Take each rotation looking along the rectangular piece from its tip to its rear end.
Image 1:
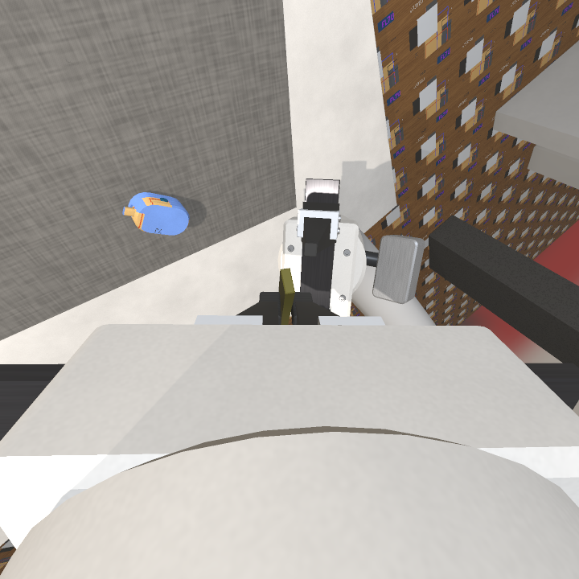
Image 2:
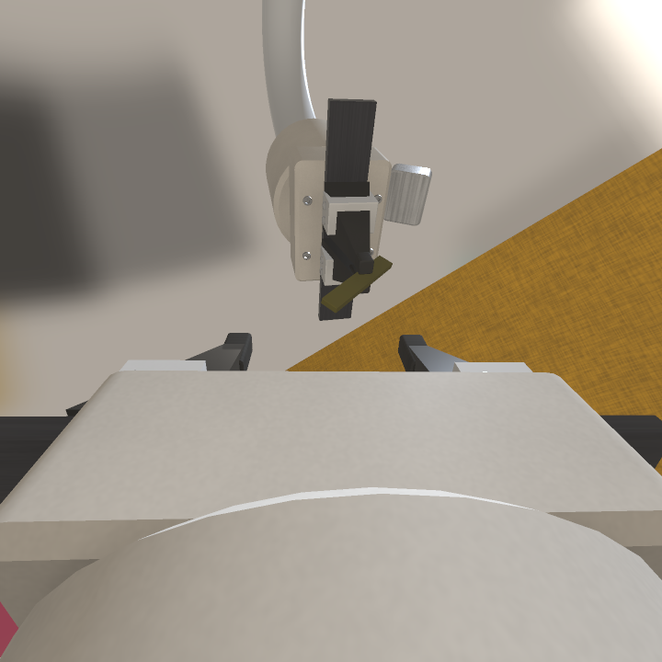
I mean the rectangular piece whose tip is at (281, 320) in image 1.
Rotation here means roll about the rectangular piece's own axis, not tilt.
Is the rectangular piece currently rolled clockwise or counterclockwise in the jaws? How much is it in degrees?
clockwise, 10.6°
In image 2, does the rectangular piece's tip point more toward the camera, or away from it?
toward
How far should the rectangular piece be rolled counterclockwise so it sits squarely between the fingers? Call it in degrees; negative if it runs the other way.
10.6
